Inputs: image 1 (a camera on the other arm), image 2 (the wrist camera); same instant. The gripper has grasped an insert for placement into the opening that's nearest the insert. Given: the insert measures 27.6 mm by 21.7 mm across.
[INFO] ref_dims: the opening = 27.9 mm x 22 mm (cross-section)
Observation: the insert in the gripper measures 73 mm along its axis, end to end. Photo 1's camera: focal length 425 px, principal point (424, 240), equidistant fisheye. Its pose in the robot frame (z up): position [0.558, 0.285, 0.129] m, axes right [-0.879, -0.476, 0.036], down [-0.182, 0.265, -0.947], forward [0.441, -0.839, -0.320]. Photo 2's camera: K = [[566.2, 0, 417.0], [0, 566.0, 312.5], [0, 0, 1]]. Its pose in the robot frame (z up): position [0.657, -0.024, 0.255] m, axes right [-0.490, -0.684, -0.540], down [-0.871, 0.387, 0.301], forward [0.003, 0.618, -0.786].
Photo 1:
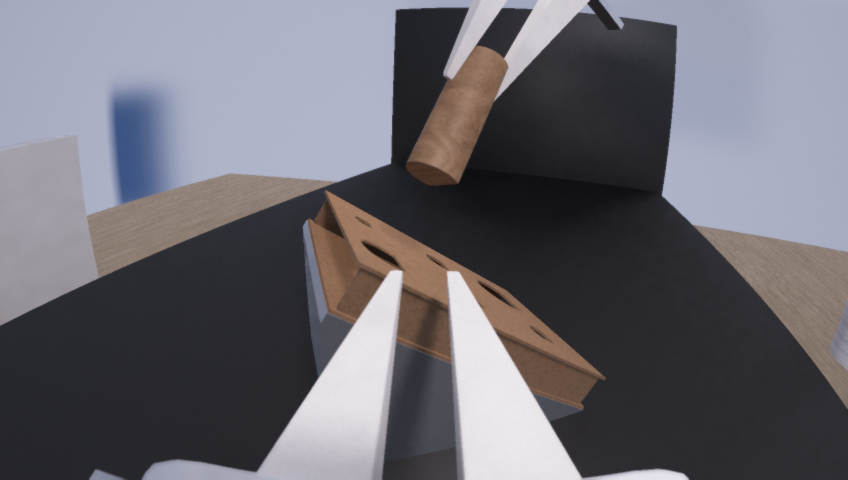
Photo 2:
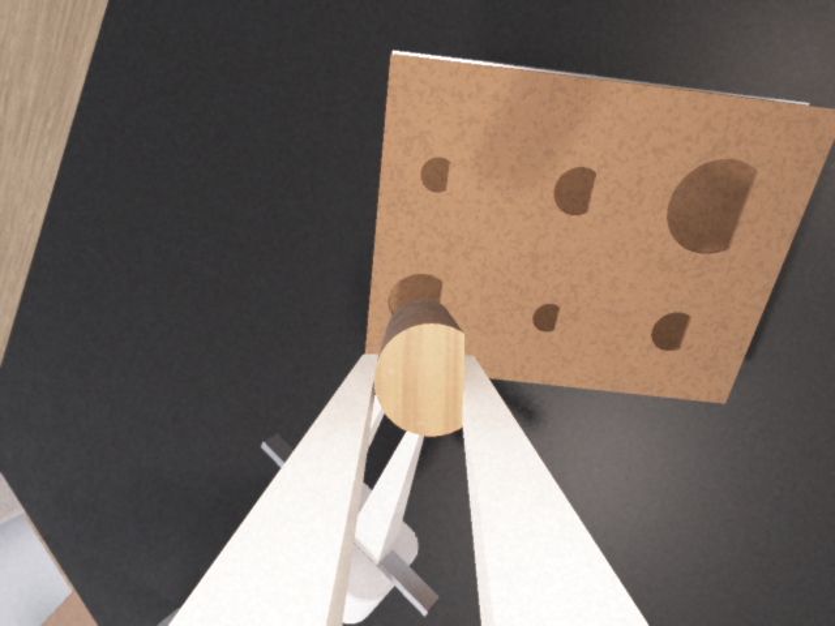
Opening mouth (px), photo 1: (387, 256)
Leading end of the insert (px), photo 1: (432, 176)
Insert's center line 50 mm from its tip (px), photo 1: (469, 94)
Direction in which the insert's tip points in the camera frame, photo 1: [-0.40, 0.90, -0.19]
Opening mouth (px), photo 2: (421, 303)
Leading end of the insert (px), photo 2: (422, 336)
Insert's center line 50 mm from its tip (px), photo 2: (427, 362)
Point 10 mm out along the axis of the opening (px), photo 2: (421, 313)
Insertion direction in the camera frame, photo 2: [0.02, -0.42, 0.91]
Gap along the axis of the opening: 43 mm
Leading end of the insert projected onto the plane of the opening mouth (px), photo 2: (423, 291)
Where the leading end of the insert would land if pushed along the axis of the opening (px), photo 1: (385, 251)
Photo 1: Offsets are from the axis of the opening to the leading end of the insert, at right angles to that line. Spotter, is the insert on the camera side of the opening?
No
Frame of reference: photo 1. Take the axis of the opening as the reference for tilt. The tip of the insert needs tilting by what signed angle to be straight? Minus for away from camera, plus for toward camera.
-17.9°
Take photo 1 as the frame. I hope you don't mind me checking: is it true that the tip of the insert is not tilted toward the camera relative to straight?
No
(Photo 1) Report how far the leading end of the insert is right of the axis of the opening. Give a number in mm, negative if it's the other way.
-2
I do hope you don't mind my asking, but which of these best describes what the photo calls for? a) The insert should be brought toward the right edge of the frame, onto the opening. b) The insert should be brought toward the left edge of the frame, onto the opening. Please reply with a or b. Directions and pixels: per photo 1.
a
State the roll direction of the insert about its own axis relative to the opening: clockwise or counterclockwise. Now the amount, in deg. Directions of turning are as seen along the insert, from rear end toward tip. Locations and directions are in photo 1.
Counterclockwise, 6.1 deg
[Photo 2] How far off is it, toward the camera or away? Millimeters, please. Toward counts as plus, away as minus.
+6 mm
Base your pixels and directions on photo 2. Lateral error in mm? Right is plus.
1 mm
